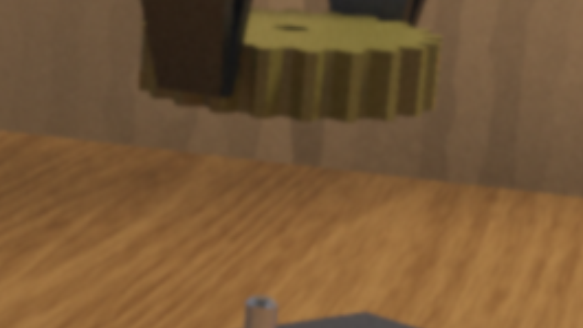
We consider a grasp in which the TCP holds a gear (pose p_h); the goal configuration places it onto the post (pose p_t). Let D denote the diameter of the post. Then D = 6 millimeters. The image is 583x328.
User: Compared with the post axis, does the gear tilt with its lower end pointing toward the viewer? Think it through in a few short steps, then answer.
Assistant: If it were straight, the gear would be seen about 82° from end-on
It's seen about 80° from end-on
Its top leans 82 - 80 = 2° toward the viewer, so its lower end points away from the viewer
=> No
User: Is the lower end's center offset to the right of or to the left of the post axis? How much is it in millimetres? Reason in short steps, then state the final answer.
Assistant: Lower end at (285, 94), post at (262, 297)
Gap along the axis ≈ 37.0 mm
Pushed straight on, it lands at (266, 298)
Its miss has a component of 4.0 px to the right
Scale that way ≈ 5.61 px/mm
Offset = 4.0 / 5.61 = 0.7 mm
=> 0.7 mm right
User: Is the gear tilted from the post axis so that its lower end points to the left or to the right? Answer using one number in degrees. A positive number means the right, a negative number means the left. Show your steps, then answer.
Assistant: Lower end at (285, 94)
10 mm back along its center line: (290, 37)
If it were straight, that would be at (290, 37)
The difference has a component of 0.7 px to the left
At about 5.78 px/mm, that's 0.7 / 5.78 = 0.1 mm
Its top leans asin(0.1 / 10) = 1° that way, so its lower end points to the right
=> 1
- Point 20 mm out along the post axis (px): (272, 188)
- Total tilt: 2°
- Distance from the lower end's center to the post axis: 0.9 mm
